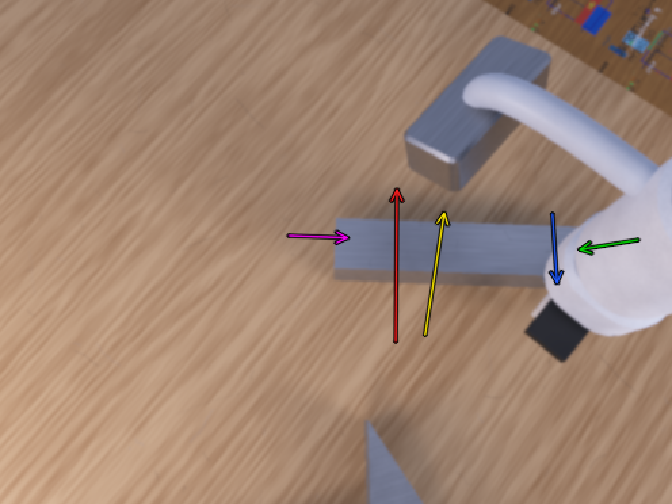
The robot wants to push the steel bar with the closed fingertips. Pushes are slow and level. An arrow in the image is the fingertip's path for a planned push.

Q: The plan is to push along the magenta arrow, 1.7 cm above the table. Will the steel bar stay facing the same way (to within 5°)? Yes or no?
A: Yes
